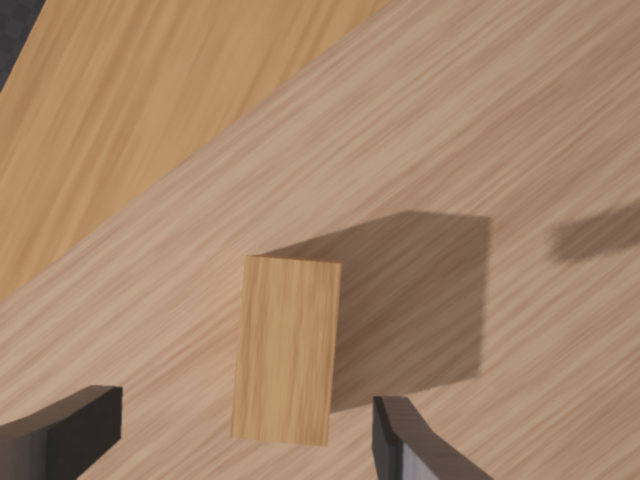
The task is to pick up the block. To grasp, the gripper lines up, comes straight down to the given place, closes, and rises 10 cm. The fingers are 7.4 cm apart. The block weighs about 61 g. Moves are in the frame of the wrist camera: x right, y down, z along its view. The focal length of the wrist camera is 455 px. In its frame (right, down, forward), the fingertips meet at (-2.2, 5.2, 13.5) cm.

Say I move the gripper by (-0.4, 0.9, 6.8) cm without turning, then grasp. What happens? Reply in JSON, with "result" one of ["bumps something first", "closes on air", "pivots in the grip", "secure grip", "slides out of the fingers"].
{"result": "secure grip"}

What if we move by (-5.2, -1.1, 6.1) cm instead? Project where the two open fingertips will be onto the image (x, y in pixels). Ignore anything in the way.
(62, 334) and (233, 340)
